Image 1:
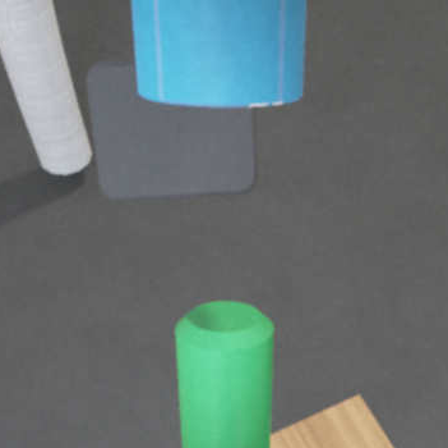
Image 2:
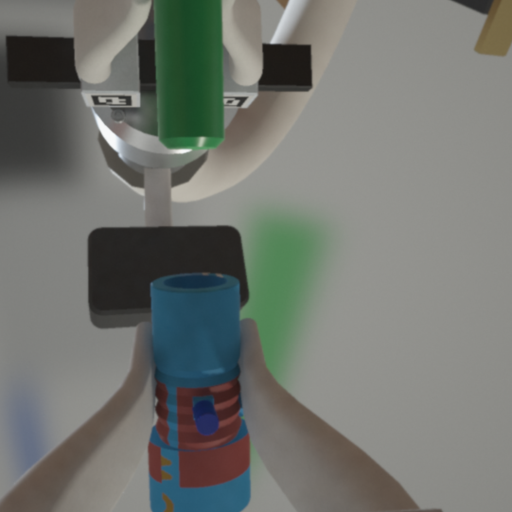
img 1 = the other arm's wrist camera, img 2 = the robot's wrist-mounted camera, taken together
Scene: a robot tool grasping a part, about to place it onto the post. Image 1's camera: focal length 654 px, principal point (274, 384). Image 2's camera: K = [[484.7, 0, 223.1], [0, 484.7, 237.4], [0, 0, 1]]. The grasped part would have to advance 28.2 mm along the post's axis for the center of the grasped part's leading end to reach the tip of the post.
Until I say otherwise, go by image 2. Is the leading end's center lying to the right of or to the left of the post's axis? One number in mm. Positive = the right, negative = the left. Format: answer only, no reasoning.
0
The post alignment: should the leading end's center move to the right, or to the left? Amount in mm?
0 mm
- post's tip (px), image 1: (224, 316)
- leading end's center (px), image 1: (221, 95)
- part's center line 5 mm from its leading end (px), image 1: (220, 47)
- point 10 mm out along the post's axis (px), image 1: (223, 246)
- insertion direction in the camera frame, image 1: [-0.03, 0.86, 0.51]
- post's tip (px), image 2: (191, 148)
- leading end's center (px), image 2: (195, 281)
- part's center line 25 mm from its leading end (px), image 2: (198, 392)
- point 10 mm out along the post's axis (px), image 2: (193, 196)
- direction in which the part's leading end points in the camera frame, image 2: [-0.02, -0.99, -0.12]
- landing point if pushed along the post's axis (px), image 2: (191, 148)
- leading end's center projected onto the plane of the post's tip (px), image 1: (224, 316)
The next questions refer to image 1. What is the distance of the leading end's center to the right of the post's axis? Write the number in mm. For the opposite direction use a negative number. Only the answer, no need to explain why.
0
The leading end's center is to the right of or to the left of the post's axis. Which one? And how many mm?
0 mm
